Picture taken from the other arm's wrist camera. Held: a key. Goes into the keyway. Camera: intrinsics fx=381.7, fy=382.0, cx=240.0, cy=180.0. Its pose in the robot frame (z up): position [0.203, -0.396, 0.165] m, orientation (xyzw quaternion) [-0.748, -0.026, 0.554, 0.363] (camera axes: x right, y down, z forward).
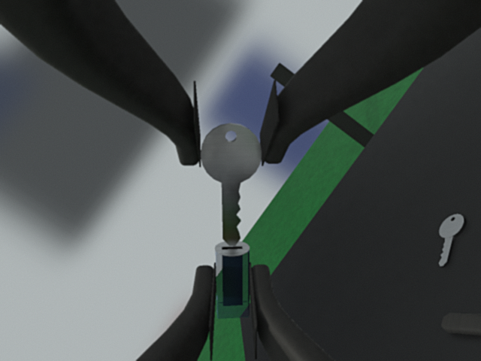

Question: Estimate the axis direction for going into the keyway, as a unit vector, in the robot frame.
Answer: [-0.58, -0.56, -0.59]
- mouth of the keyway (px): [232, 248]
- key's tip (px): [232, 244]
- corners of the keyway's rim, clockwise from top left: [221, 247], [242, 246], [242, 249], [221, 249]
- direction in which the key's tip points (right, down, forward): [0.01, 0.96, 0.28]
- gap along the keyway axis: 1.3 mm
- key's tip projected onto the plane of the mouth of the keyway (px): [232, 247]
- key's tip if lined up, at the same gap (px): [232, 244]
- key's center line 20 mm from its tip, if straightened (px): [231, 195]
